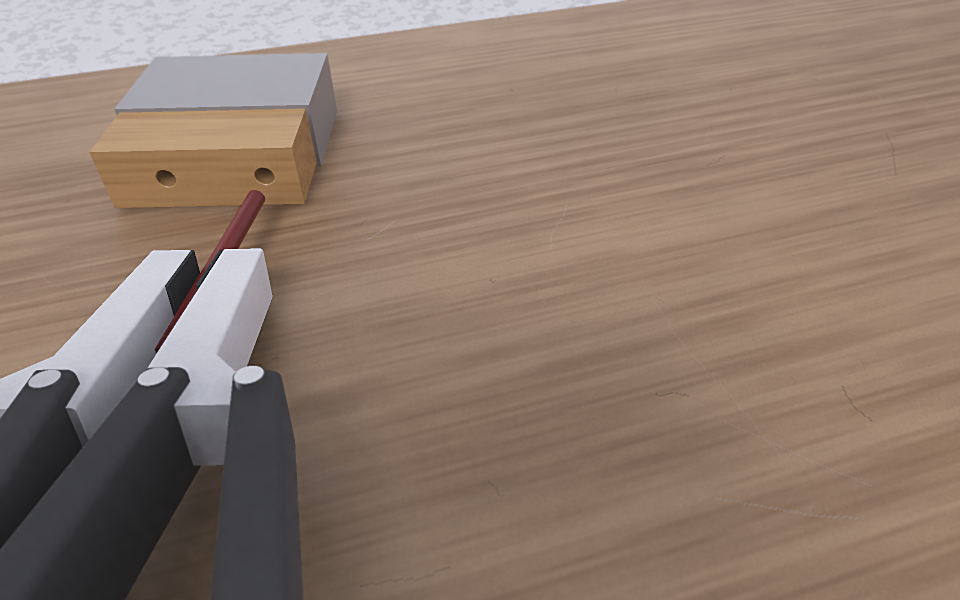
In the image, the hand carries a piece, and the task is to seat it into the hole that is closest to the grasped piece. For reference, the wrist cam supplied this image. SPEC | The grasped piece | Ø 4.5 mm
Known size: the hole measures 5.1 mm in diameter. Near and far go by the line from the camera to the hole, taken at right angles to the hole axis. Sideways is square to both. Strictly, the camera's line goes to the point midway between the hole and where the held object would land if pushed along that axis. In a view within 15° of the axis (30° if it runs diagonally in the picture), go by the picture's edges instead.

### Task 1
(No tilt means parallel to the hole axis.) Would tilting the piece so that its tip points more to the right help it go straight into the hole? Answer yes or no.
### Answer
no

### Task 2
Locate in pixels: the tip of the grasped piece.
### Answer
[256, 197]

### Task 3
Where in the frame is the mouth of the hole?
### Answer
[264, 176]

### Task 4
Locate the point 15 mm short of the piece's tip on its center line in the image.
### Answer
[236, 232]

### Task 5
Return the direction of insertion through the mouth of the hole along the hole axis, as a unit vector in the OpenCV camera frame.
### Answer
[-0.02, -0.68, 0.73]

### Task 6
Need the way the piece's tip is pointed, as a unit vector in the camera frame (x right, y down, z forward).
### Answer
[0.09, -0.67, 0.73]

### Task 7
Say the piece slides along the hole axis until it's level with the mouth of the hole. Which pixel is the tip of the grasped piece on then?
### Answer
[264, 176]

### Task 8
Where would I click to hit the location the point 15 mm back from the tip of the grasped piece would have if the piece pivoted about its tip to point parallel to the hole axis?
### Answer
[242, 232]

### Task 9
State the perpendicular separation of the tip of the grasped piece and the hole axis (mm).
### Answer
0
